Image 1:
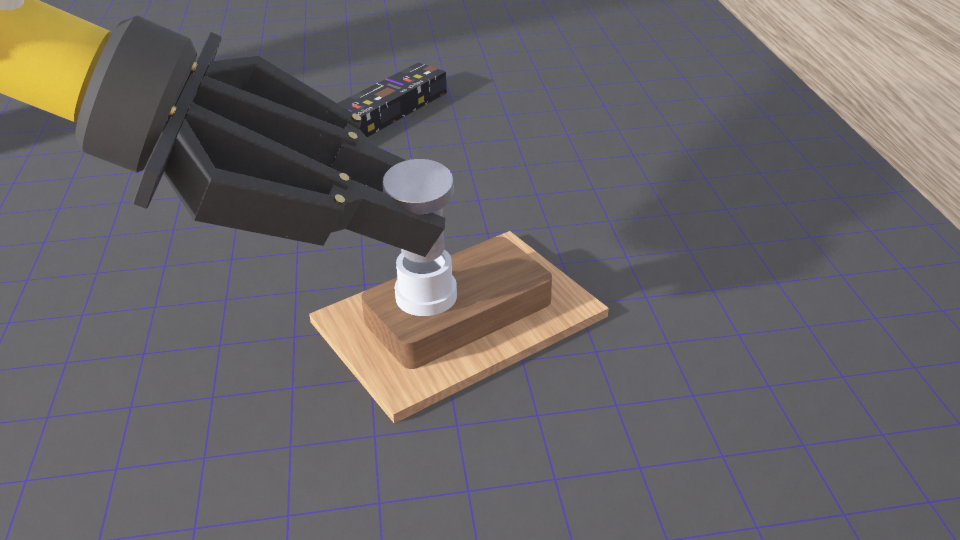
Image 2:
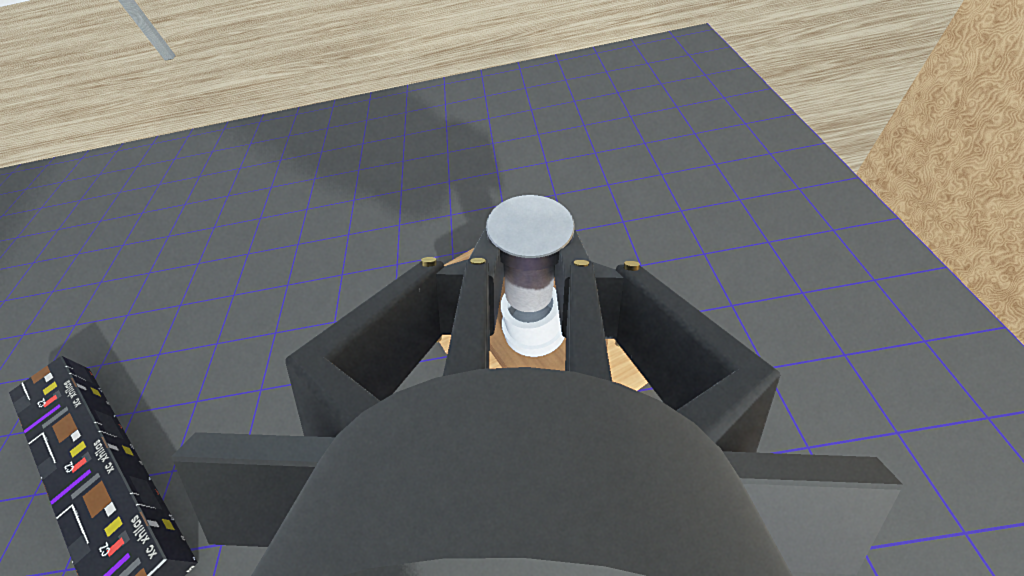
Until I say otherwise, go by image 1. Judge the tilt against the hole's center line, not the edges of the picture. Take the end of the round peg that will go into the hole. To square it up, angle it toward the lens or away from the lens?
Toward the lens
